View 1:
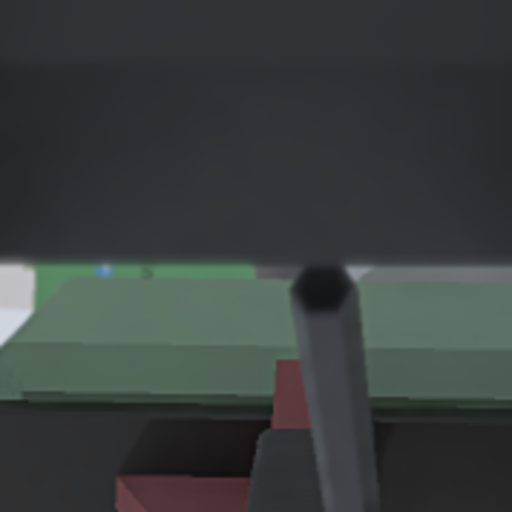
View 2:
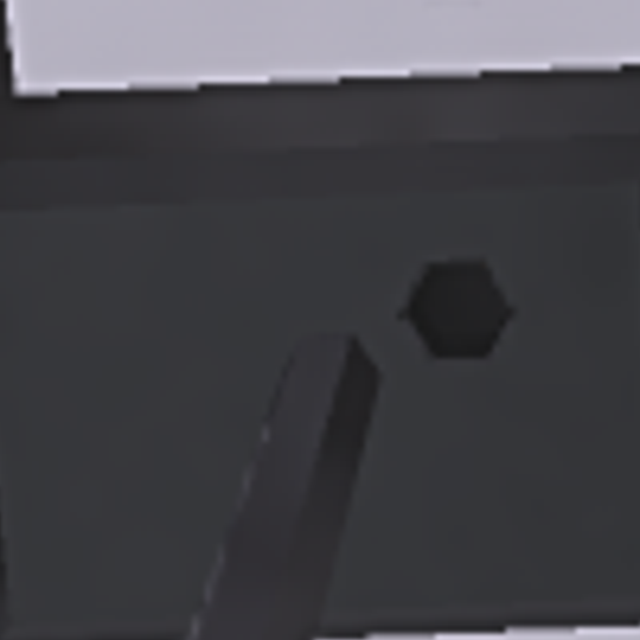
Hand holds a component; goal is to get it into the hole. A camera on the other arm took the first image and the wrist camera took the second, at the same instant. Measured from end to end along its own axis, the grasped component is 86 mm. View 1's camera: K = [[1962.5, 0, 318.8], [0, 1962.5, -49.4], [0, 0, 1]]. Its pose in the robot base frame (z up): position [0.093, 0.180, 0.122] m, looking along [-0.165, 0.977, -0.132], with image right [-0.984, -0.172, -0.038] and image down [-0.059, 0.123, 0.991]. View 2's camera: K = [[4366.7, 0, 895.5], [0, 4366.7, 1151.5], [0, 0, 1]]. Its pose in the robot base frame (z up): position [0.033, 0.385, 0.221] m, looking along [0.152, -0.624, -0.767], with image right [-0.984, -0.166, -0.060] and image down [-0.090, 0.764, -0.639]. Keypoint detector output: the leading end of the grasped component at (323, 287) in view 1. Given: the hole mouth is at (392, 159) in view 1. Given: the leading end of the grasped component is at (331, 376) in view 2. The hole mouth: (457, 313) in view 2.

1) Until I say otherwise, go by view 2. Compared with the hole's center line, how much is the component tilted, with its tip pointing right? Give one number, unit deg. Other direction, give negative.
-2

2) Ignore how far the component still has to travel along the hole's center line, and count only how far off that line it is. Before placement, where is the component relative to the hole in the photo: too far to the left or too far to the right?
It's too far to the left.

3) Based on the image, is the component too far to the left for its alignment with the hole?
Yes

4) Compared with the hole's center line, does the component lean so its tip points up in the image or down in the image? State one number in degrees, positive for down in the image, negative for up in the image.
0
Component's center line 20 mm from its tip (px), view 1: (343, 438)
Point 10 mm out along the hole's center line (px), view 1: (392, 260)
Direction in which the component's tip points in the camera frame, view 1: [-0.06, -0.57, -0.82]
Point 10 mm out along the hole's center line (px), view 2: (437, 374)
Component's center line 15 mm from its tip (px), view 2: (298, 484)
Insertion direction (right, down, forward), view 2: [-0.02, -0.38, 0.92]
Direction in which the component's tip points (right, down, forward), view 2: [-0.05, -0.38, 0.92]
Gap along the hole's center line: 12 mm
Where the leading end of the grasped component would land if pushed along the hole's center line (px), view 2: (362, 304)
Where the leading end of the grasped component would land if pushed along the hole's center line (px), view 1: (315, 169)

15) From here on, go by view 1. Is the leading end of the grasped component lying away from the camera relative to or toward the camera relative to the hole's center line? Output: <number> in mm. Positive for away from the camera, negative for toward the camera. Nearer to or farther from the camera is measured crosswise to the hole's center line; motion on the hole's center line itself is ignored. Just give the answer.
0

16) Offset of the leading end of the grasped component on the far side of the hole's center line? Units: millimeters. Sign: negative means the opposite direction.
0
